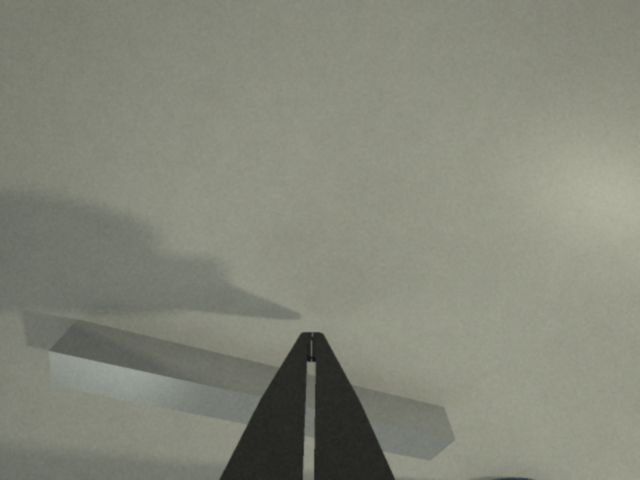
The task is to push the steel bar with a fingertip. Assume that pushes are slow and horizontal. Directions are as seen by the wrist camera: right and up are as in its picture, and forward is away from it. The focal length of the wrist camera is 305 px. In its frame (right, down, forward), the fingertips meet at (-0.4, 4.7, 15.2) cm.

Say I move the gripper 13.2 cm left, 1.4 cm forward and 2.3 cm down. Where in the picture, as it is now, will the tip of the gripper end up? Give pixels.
(71, 369)

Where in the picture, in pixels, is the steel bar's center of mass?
(273, 397)

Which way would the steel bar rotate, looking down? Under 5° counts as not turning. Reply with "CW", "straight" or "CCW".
CCW
